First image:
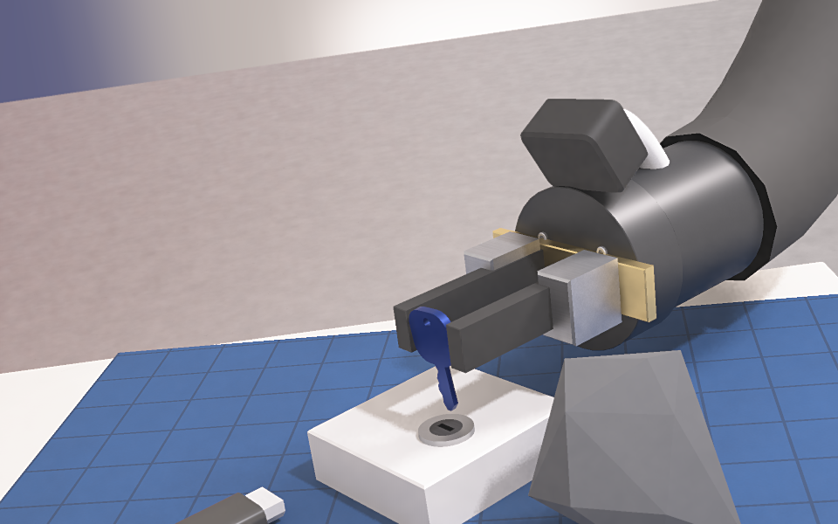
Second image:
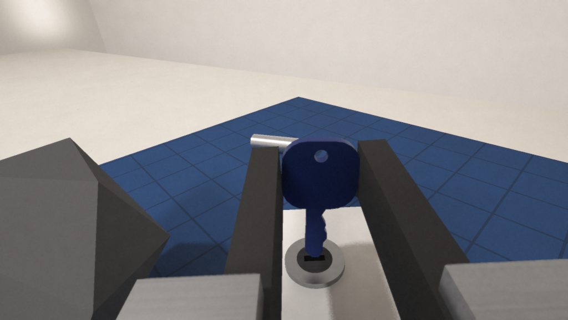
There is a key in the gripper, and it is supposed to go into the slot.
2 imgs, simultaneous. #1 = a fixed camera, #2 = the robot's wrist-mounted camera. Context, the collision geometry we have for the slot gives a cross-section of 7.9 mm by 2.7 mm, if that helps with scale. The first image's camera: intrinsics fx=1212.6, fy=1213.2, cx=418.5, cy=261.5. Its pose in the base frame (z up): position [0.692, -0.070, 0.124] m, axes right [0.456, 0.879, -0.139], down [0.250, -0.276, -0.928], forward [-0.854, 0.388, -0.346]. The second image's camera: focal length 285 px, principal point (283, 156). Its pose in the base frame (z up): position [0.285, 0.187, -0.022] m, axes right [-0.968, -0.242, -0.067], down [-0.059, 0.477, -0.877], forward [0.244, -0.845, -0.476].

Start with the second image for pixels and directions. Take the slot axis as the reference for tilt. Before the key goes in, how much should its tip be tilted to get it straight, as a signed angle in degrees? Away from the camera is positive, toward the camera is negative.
+4°
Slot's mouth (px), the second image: (314, 258)
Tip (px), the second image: (315, 254)
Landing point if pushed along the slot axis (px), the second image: (315, 267)
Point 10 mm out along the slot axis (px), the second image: (314, 238)
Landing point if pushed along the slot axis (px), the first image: (453, 423)
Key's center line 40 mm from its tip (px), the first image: (429, 319)
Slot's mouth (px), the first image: (445, 427)
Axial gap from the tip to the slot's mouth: 6 mm
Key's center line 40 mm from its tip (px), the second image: (320, 152)

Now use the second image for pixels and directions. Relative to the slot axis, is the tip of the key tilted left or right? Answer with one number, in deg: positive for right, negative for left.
-3
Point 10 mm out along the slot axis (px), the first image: (442, 405)

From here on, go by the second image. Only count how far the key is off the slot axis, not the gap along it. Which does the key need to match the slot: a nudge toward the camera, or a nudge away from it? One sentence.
It needs a nudge away from the camera.

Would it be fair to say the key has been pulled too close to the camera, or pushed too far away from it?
pulled
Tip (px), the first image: (451, 409)

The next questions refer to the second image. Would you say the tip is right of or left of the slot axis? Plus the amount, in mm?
0 mm
